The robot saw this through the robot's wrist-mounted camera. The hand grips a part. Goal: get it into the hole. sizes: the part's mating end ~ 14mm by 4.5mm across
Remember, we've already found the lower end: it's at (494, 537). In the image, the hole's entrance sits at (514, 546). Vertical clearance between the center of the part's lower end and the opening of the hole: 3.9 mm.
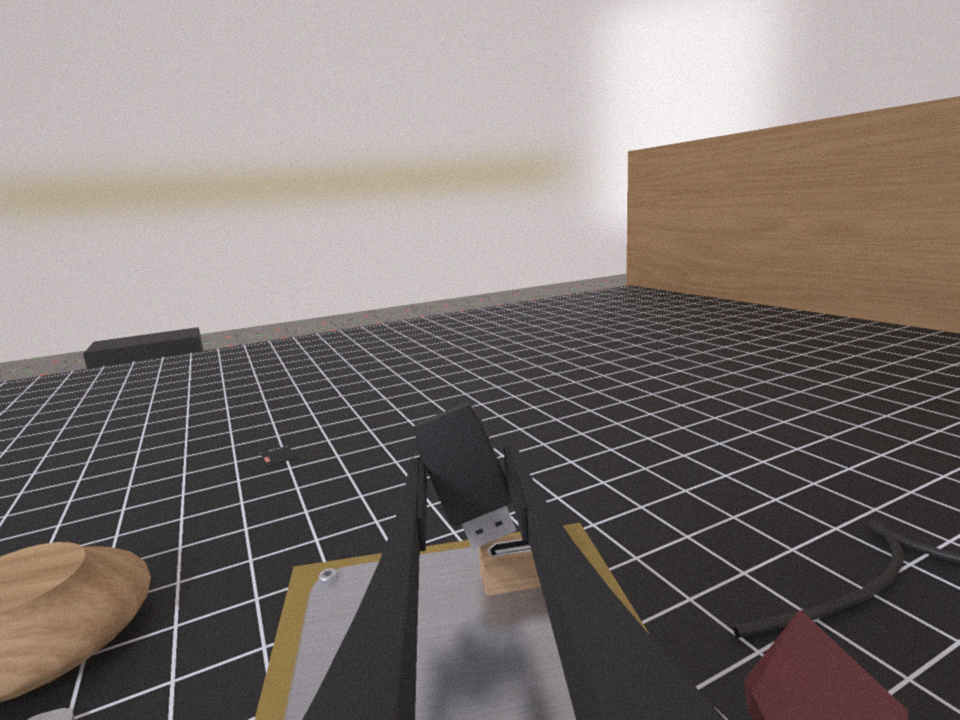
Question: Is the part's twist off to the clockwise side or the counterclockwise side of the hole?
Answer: clockwise
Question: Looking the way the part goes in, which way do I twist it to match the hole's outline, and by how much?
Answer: Counterclockwise, 5°
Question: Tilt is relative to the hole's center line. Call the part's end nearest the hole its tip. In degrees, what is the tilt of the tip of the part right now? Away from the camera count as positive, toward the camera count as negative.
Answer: -11°
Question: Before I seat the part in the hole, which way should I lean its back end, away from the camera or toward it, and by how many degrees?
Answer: Toward the camera, by 11 degrees.
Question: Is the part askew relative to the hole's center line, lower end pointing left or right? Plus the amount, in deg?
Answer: Right, 19 deg
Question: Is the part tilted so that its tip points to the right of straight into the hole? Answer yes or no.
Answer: yes
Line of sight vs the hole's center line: 55 deg
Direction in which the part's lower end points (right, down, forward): [0.38, 0.92, 0.08]
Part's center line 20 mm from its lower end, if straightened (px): (490, 477)
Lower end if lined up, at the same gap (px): (513, 535)
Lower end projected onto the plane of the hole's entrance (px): (494, 549)
